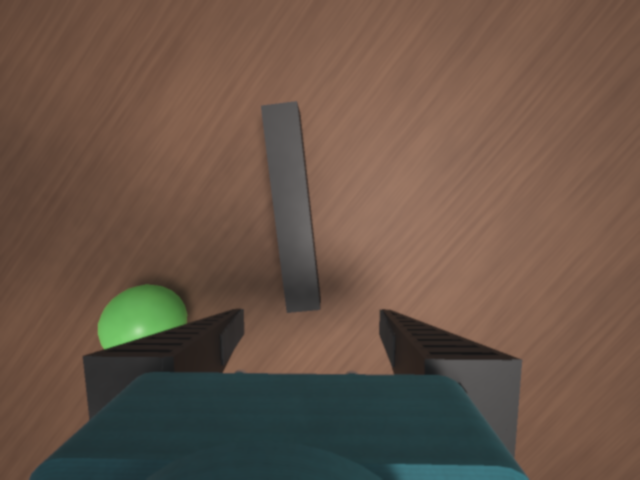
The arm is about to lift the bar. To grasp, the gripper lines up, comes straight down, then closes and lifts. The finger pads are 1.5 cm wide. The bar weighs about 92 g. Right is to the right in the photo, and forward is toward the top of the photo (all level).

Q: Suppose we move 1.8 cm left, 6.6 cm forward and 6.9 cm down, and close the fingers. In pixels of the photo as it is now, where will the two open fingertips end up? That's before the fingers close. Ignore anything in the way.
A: (244, 206) and (342, 205)

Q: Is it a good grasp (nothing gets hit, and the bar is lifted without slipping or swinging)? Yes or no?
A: Yes

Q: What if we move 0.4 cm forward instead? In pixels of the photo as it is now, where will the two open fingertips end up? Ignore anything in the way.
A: (244, 314) and (379, 315)

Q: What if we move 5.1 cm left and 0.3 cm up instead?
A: (155, 322) and (289, 322)

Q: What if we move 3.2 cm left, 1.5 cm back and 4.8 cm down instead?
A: (221, 314) and (324, 315)

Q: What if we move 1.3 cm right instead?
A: (266, 321) and (401, 322)
